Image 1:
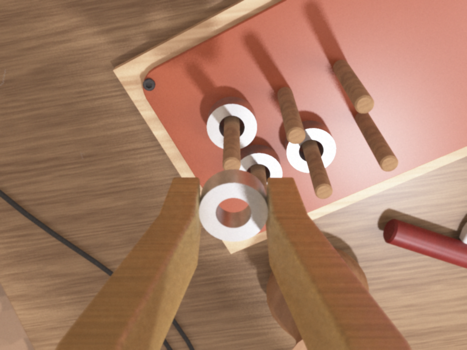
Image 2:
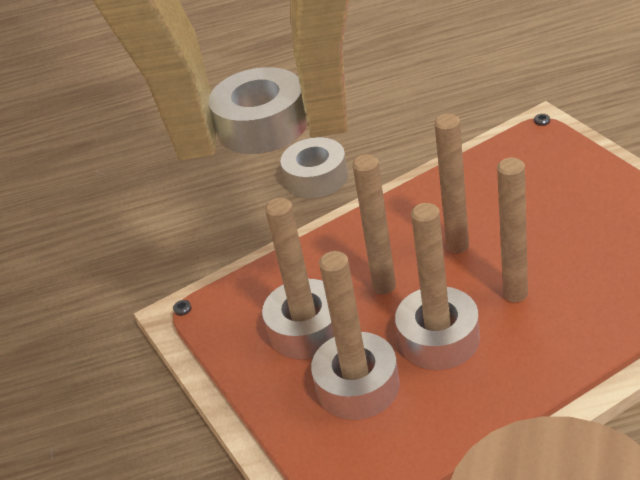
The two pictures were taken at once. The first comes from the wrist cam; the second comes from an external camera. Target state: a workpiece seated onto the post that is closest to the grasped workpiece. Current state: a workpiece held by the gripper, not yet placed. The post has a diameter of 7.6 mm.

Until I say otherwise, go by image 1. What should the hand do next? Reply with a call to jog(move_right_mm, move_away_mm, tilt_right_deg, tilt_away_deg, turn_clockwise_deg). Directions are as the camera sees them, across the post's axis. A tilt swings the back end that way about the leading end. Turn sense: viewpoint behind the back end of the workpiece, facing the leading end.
jog(-0.8, 0.4, 0, 0, 0)
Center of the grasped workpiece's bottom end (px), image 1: (233, 197)
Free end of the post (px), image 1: (231, 166)
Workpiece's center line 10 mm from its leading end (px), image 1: (233, 212)
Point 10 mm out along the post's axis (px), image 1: (231, 177)
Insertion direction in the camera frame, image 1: [0.00, -0.48, 0.88]
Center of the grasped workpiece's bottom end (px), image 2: (262, 127)
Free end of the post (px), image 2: (277, 204)
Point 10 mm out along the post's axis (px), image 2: (271, 176)
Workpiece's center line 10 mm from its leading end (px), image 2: (255, 95)
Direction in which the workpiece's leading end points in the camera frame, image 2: [0.15, 0.75, 0.65]
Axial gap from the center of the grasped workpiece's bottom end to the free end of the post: 26.3 mm
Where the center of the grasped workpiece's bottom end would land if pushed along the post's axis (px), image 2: (280, 203)
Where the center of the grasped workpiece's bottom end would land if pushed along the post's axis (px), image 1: (233, 165)
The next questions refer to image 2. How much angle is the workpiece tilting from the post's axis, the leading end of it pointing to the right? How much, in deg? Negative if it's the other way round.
0
